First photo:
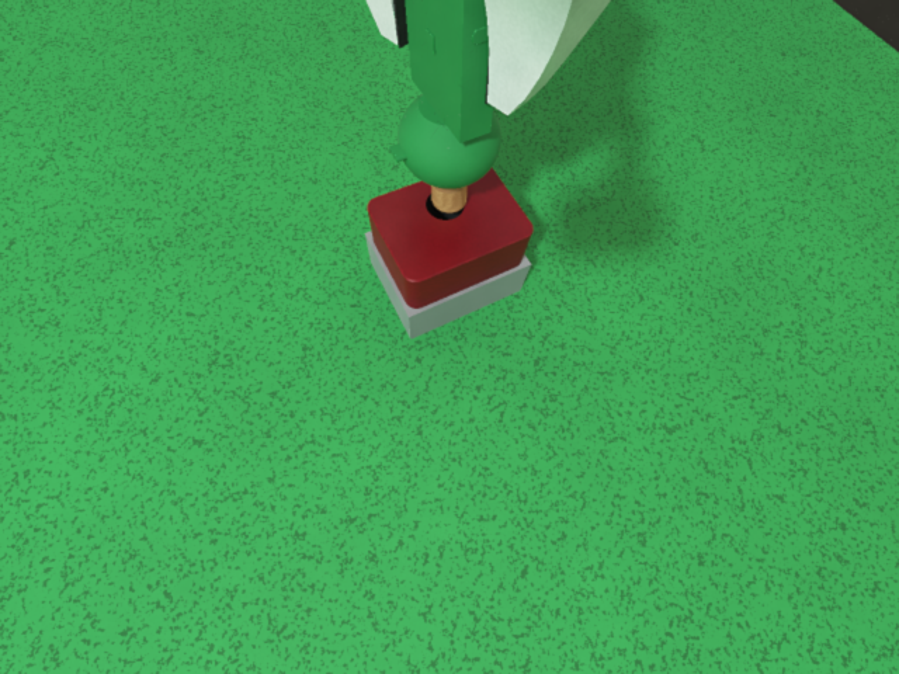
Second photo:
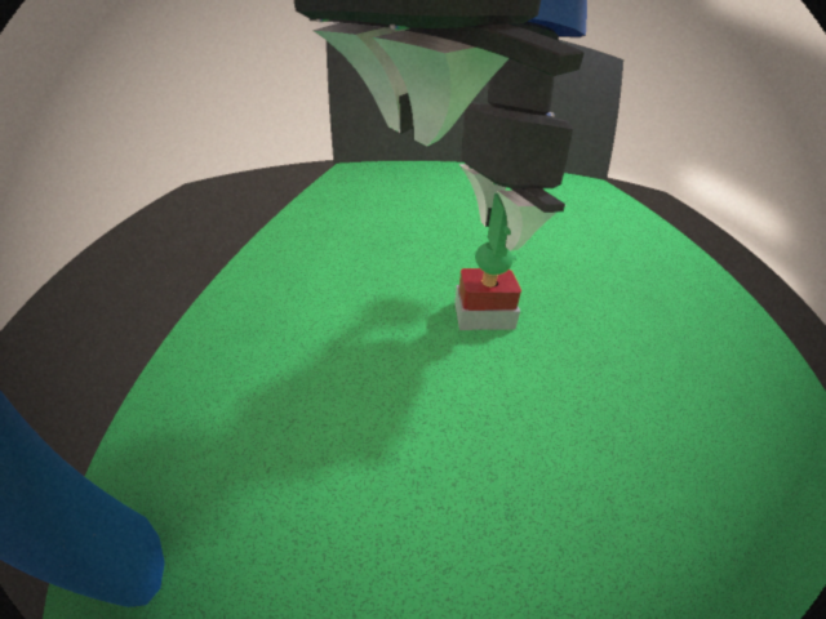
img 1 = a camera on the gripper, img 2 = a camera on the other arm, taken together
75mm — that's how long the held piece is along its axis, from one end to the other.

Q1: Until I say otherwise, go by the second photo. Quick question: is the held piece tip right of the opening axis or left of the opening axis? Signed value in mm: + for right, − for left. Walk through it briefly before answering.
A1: Tip at (489, 282), opening at (491, 282)
Gap along the axis ≈ 0.6 mm
Pushed straight in, it lands at (488, 283)
Its miss has a component of 2.0 px left
Scale that way ≈ 1.17 px/mm
Offset = 2.0 / 1.17 = 1.7 mm
So: -1.7

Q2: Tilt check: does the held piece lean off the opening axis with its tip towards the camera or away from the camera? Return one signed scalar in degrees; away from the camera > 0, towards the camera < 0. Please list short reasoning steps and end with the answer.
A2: If it were straight, the held piece would be seen about 58° from end-on
It's seen about 54° from end-on
Its rear end leans 58 - 54 = 4° towards the camera, so its tip points away from the camera
So: 4

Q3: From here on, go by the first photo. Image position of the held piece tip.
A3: (449, 200)

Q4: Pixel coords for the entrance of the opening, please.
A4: (445, 204)

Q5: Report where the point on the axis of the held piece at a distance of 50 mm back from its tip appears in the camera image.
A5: (449, 49)

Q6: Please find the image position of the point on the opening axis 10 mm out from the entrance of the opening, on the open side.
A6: (446, 183)

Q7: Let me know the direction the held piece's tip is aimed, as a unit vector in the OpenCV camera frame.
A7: [0.00, 0.44, 0.90]

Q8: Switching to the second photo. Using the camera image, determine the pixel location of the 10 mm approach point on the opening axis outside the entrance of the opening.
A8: (492, 272)

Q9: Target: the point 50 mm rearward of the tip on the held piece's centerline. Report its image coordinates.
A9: (499, 230)

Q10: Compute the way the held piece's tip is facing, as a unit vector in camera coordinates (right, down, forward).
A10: [-0.02, 0.74, 0.67]

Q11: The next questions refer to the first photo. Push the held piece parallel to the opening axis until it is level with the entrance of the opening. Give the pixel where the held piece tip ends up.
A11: (449, 201)
